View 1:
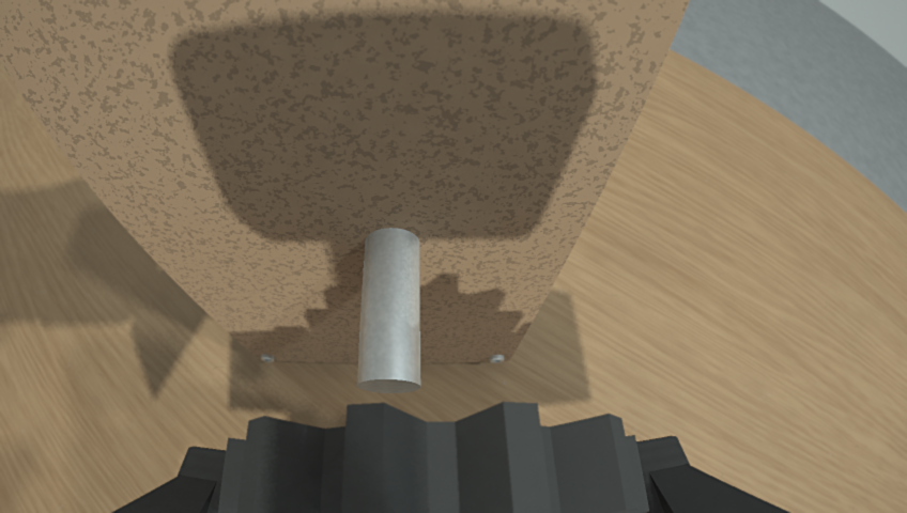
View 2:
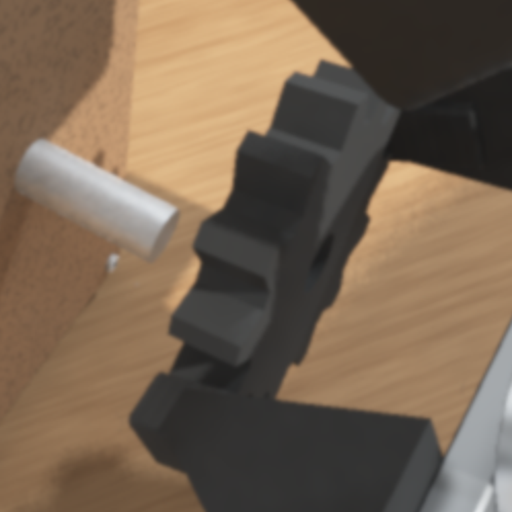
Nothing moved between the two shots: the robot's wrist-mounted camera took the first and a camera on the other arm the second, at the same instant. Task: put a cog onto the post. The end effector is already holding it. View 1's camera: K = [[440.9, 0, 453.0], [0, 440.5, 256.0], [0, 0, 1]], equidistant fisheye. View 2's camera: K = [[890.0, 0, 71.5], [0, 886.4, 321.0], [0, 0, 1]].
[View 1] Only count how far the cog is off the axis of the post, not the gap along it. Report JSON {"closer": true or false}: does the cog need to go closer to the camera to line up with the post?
{"closer": false}
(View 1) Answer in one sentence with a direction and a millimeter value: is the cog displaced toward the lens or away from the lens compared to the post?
It is displaced 2.3 mm toward the lens.
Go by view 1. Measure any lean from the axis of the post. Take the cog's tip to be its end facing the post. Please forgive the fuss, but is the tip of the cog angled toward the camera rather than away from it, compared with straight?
No
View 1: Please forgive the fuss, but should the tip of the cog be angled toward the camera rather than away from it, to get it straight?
Yes
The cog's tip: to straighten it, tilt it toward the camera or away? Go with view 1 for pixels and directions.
Toward, by 9°.
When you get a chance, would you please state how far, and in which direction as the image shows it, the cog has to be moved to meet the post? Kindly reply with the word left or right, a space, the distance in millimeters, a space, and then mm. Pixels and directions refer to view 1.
left 6.3 mm
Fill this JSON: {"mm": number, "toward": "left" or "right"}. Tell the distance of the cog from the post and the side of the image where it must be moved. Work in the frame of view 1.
{"mm": 6.3, "toward": "left"}
